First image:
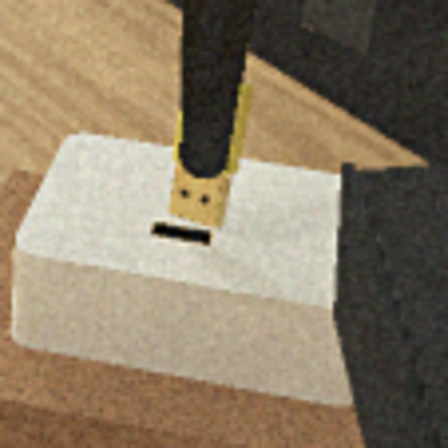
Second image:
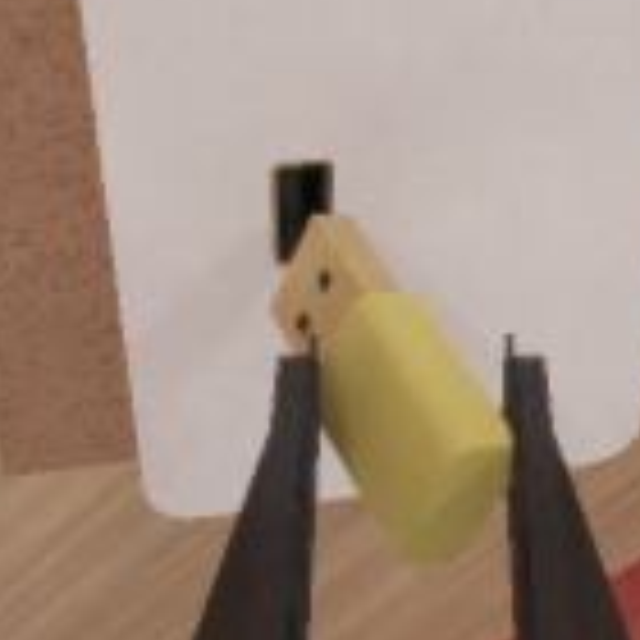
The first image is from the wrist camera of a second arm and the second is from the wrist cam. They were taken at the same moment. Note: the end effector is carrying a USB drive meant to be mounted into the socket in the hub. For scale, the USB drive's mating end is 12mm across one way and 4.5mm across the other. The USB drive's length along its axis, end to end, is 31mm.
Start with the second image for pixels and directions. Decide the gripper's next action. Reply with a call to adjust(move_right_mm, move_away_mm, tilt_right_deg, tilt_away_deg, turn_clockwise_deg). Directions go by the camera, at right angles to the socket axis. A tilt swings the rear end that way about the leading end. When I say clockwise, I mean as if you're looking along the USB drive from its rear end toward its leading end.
adjust(0.3, -2.5, -15, -3, -25)
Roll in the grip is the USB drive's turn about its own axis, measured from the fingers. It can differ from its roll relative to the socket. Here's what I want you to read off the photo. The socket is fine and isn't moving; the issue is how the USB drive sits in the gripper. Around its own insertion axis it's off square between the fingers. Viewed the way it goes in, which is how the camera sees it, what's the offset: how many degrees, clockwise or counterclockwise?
26 degrees clockwise
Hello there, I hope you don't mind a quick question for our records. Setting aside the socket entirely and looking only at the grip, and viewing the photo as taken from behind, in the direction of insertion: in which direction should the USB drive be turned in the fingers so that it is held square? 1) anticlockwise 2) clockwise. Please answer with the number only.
1
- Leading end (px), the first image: [195, 219]
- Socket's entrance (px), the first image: [182, 233]
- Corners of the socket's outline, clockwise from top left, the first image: [156, 222], [211, 232], [208, 244], [152, 234]
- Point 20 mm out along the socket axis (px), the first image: [191, 154]
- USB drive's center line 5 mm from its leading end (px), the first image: [199, 198]
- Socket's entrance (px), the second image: [302, 214]
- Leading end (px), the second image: [309, 262]
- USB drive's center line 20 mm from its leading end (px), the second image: [401, 410]
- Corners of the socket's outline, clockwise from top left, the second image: [275, 168], [327, 162], [328, 258], [279, 263]
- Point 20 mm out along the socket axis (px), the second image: [334, 367]
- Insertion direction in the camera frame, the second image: [-0.18, -0.63, 0.75]
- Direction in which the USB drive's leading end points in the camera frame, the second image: [-0.44, -0.60, 0.67]
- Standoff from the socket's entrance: 4.0 mm
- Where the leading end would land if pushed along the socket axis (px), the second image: [303, 233]
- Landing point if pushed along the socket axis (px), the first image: [193, 235]
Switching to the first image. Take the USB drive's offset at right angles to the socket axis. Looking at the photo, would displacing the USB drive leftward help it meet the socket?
Yes
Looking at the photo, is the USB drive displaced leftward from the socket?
No
